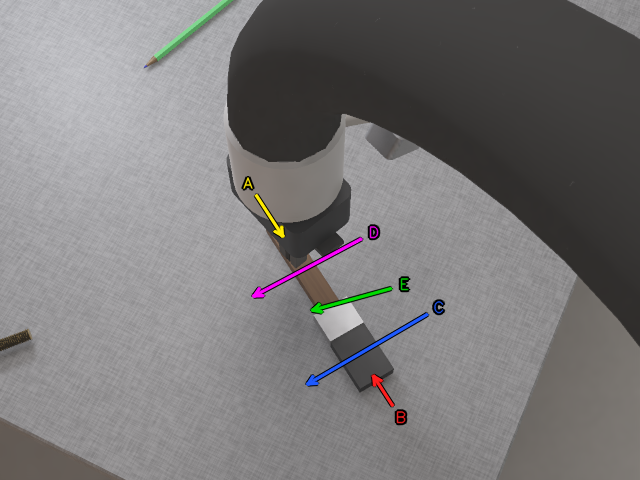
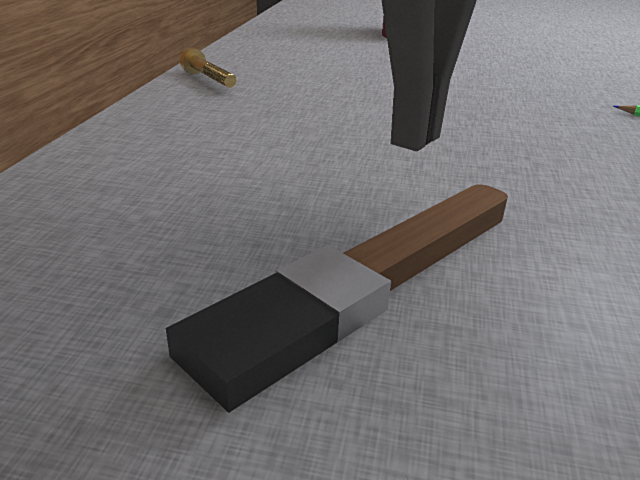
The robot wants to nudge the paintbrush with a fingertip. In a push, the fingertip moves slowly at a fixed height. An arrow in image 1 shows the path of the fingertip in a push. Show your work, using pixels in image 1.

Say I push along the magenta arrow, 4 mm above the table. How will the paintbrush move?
Center of mass: (328, 306)
Path: (360, 239) to (254, 295)
Looking along the push, its line passes 39 mm right of the center of mass.
Pushing on the right turns it counterclockwise.
Answer: It slides, and turns counterclockwise by about 40° (seen from above).
